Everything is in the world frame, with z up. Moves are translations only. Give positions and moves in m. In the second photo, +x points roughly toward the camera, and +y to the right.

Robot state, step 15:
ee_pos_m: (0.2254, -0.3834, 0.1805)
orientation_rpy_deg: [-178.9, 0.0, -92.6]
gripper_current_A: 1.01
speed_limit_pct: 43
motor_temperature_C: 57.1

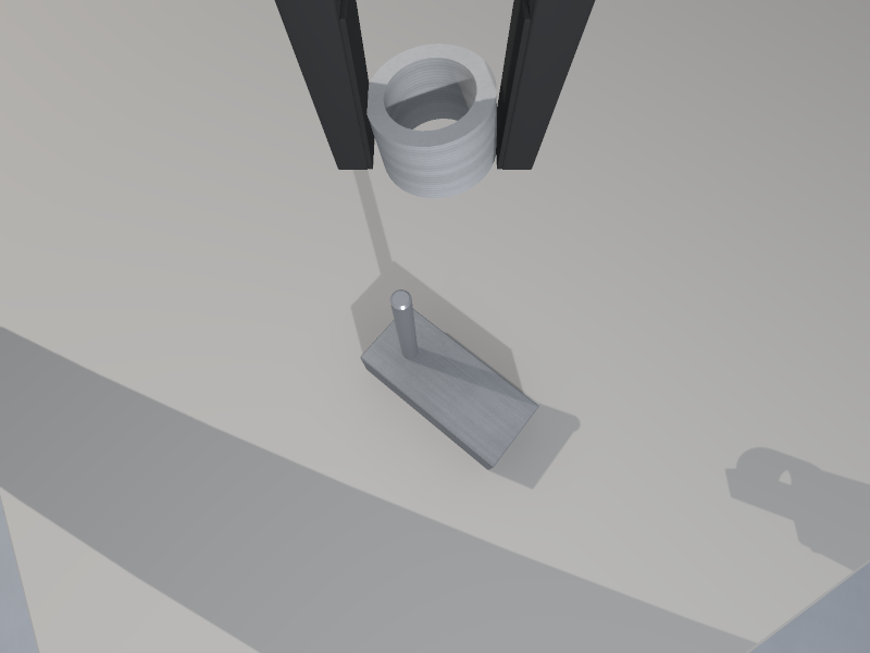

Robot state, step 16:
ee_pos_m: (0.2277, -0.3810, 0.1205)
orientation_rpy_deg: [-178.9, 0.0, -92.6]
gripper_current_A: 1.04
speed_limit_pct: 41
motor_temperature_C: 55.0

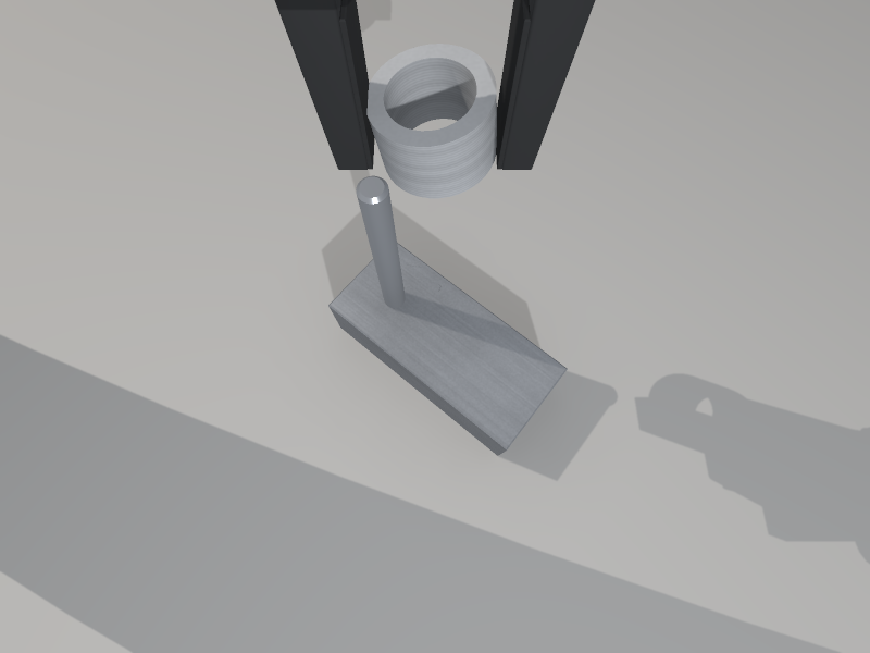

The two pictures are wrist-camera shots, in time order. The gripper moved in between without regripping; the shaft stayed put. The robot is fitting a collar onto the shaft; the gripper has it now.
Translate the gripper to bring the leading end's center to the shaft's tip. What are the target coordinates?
(0.2273, -0.3962, 0.1087)
